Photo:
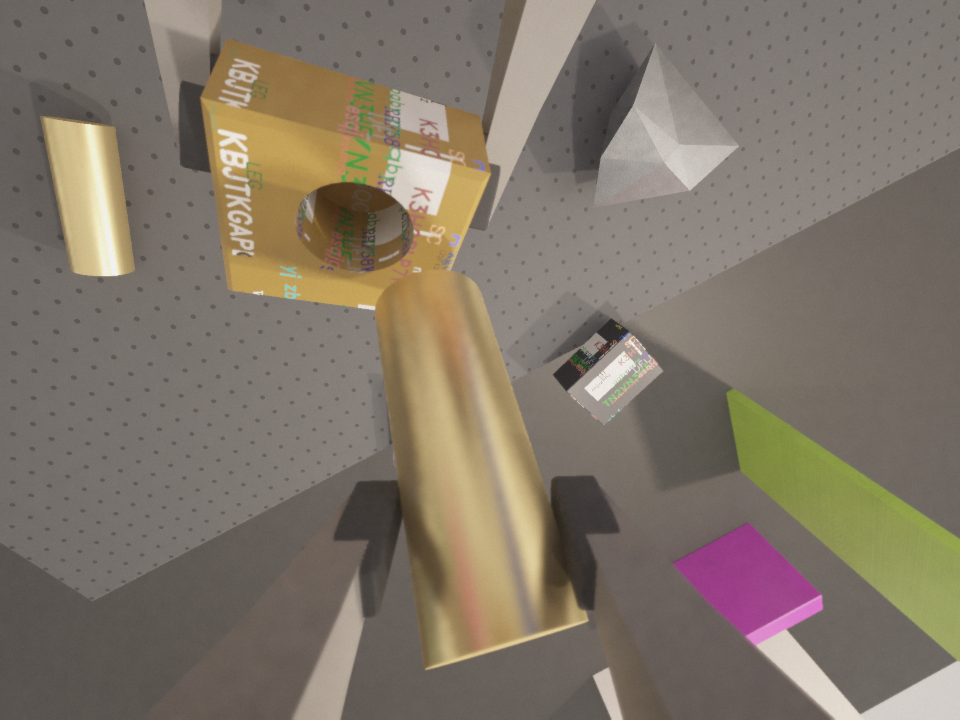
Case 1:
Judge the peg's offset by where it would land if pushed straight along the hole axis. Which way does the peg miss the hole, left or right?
right
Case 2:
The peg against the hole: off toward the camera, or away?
away
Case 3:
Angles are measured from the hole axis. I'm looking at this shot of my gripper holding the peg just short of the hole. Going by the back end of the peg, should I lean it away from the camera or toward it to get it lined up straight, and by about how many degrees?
Away from the camera, 3°
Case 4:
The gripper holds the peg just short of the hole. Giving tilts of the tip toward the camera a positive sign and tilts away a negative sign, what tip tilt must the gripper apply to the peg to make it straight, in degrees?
+3°
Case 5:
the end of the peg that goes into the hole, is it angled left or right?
left
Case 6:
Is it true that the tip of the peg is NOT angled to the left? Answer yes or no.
no
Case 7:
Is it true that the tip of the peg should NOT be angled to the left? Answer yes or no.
yes
